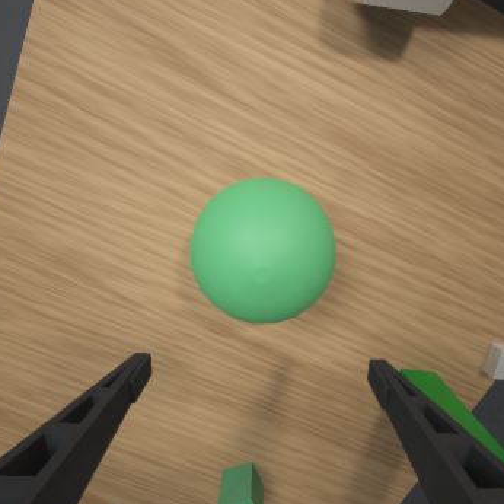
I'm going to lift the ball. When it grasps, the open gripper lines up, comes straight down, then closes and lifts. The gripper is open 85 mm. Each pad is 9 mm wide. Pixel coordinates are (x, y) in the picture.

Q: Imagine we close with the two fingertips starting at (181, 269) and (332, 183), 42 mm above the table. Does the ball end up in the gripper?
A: Yes
